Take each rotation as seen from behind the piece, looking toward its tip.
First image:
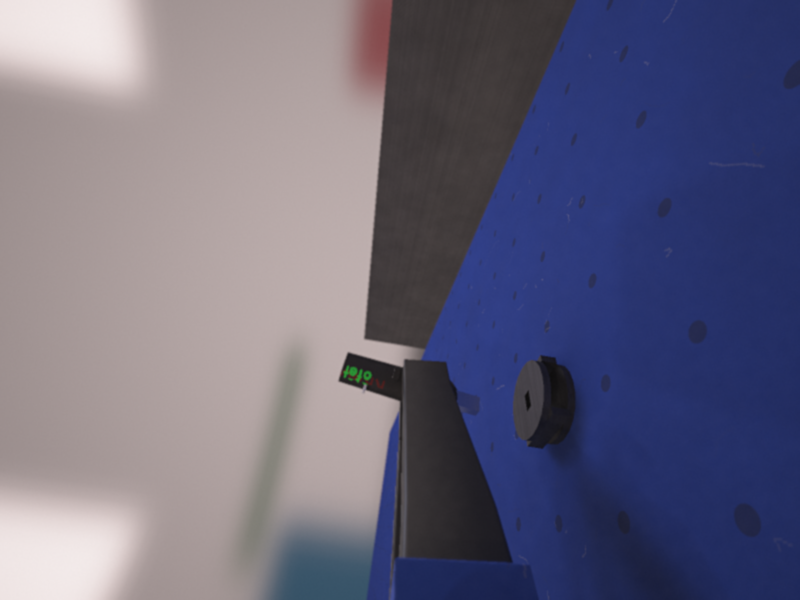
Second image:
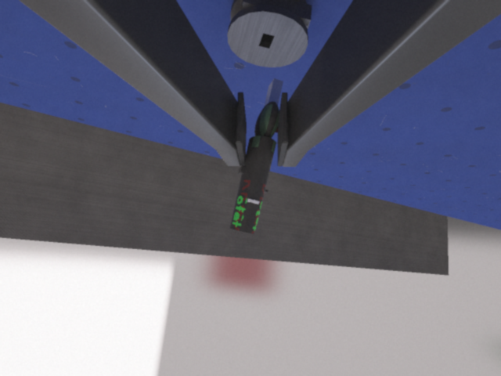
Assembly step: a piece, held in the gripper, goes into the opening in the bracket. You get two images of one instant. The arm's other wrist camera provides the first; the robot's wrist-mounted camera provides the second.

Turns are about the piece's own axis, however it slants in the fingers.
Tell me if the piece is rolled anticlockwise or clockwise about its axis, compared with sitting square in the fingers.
Clockwise
